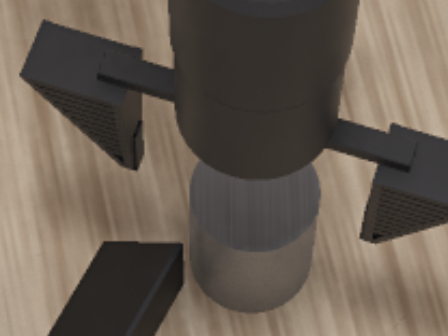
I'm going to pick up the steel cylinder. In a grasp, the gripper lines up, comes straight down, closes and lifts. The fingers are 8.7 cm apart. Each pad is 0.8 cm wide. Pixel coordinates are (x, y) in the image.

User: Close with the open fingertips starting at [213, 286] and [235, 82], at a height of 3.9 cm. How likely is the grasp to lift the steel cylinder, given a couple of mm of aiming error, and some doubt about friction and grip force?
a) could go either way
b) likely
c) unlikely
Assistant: a
